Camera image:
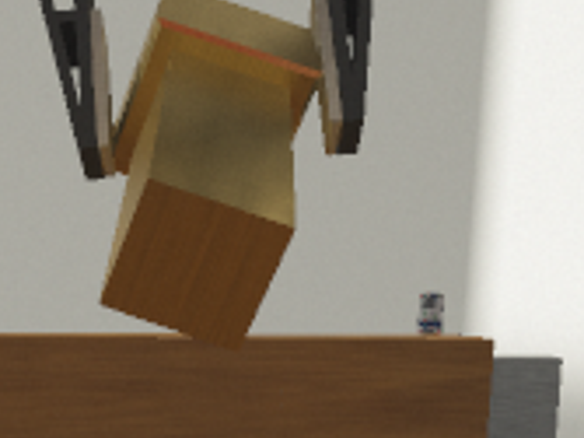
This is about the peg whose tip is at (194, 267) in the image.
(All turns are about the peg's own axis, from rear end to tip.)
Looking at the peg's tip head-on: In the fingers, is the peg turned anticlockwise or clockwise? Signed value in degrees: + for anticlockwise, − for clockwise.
-25
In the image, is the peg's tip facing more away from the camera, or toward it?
toward
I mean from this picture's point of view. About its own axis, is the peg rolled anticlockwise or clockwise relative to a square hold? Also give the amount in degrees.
25° clockwise
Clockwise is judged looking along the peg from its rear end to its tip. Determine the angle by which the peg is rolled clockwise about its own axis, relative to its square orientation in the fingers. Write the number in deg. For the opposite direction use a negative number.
-25
